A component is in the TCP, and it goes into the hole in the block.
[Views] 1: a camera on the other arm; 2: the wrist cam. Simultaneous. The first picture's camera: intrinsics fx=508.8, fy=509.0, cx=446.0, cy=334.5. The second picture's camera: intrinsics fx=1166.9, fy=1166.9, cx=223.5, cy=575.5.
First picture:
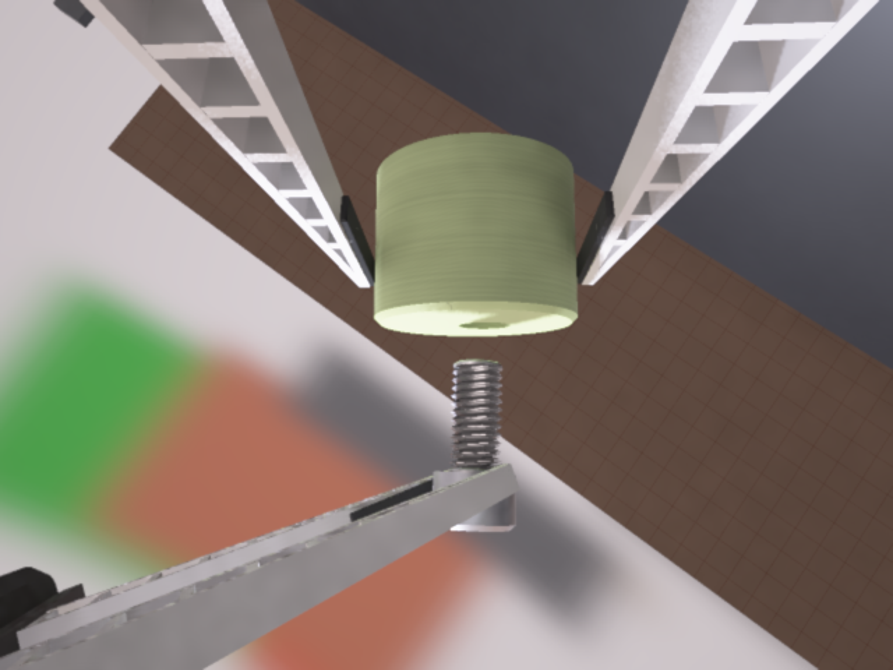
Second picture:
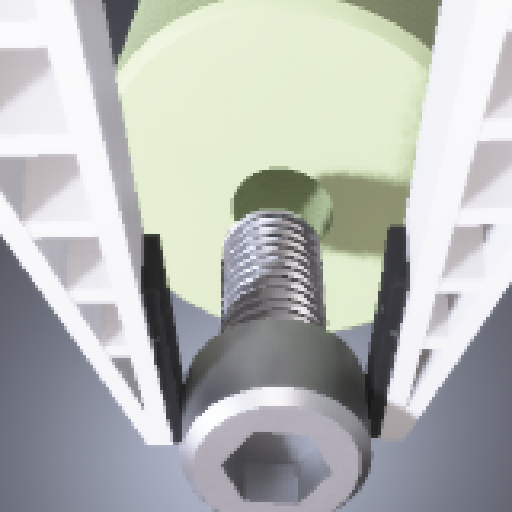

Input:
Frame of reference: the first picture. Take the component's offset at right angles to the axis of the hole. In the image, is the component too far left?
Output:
Yes

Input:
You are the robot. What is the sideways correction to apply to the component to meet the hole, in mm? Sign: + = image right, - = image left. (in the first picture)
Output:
+2.1 mm

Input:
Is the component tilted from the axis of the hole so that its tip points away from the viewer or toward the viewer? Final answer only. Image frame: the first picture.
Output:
away

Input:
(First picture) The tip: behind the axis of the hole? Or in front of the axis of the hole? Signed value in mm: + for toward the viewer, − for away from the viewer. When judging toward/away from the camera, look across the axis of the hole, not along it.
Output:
0.8

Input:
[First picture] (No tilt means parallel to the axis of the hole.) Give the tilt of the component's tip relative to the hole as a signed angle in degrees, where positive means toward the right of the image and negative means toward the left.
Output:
+2°

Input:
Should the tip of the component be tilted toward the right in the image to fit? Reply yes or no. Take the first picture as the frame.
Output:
no
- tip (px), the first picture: [477, 364]
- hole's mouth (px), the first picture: [484, 325]
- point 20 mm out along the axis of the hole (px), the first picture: [484, 388]
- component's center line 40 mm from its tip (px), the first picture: [474, 496]
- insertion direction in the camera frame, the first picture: [0.00, -0.99, 0.12]
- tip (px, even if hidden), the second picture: [271, 251]
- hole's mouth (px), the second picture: [282, 211]
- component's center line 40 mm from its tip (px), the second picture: [275, 423]
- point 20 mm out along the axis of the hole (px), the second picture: [266, 294]
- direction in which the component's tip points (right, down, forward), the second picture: [0.01, -0.76, 0.65]
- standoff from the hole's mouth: 12.6 mm
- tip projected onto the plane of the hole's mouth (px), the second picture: [281, 200]
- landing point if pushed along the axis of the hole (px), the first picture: [477, 325]

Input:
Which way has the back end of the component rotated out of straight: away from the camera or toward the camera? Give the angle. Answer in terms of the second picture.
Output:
Toward the camera, 7°
